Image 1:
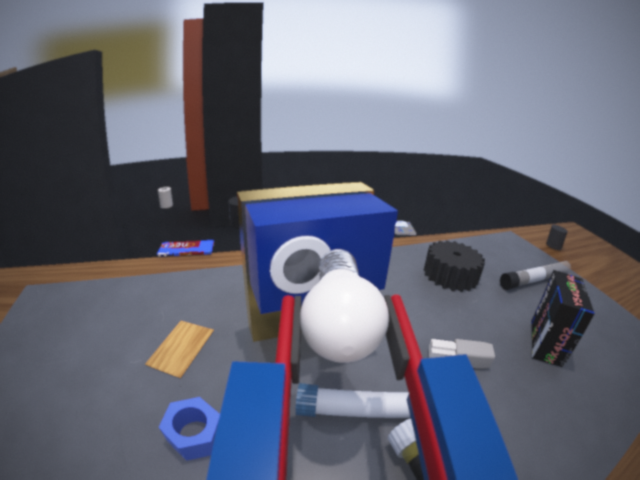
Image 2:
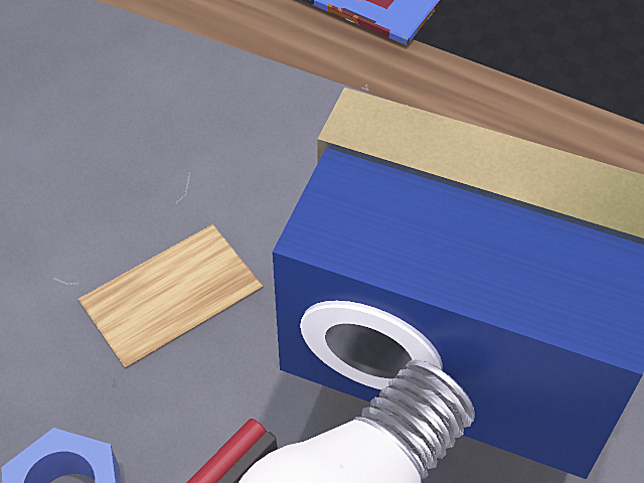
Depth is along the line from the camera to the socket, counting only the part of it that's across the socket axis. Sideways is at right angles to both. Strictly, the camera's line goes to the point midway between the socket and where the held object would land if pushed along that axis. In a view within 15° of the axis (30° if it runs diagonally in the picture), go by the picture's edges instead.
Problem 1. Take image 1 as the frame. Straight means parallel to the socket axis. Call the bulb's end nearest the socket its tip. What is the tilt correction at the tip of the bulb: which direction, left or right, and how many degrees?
Left, 17.3°
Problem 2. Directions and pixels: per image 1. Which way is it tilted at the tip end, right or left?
right
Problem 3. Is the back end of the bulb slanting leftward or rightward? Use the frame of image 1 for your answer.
It slants leftward.
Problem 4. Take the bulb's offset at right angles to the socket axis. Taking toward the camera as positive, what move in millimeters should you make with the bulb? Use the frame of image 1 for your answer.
8.4 mm
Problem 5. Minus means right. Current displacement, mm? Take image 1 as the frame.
-13.2 mm
